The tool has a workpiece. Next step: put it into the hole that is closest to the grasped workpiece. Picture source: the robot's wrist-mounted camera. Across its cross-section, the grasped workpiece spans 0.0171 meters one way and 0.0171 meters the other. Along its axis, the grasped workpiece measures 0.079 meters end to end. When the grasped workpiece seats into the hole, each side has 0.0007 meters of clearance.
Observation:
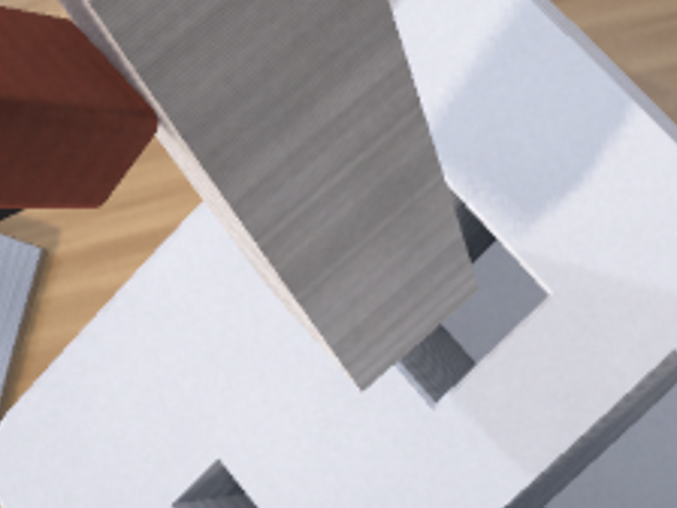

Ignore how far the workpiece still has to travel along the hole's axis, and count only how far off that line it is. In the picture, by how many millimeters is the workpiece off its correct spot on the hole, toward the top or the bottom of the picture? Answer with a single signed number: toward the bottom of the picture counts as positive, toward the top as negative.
+1 mm

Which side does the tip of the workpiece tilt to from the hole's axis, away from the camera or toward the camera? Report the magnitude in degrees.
away, 5 degrees

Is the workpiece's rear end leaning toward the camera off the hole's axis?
yes

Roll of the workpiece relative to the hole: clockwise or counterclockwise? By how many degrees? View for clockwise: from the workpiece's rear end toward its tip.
counterclockwise, 2 degrees

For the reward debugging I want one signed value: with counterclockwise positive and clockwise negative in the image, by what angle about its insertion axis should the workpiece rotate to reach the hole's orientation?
-2°

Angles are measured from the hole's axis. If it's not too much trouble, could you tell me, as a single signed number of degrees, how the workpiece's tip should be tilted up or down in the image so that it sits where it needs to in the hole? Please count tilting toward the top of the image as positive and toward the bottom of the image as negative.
+17°

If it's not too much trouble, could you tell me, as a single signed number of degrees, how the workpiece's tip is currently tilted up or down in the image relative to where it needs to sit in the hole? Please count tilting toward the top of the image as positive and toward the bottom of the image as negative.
-17°

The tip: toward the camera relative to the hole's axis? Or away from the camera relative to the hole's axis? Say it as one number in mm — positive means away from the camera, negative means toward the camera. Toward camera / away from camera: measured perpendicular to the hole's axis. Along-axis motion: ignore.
4

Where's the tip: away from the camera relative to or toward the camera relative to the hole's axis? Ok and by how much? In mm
away, 4 mm
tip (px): [371, 288]
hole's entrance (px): [439, 292]
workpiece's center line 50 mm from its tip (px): [254, 67]
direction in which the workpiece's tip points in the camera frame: [0.13, 0.34, 0.93]
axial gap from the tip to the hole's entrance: 11 mm
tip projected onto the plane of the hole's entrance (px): [403, 295]
